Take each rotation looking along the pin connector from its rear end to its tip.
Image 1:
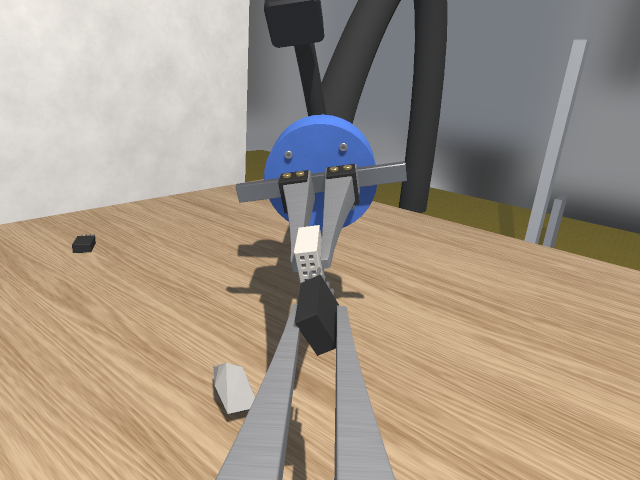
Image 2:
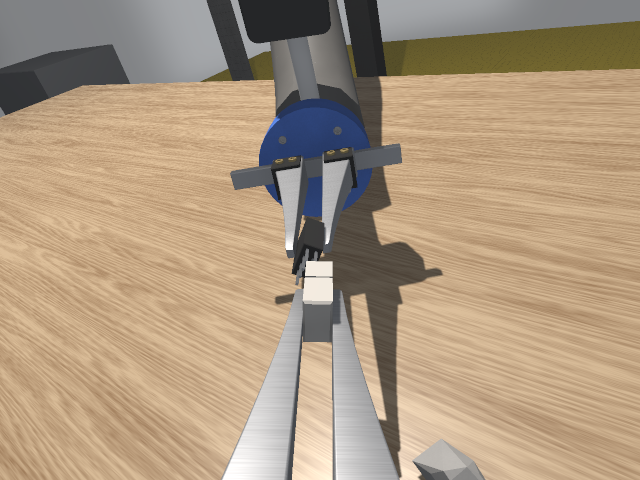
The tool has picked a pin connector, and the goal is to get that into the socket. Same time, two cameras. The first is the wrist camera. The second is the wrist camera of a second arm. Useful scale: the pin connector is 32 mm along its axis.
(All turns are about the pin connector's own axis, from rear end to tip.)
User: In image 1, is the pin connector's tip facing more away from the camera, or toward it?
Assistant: away
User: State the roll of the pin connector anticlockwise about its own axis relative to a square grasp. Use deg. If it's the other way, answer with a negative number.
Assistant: 30
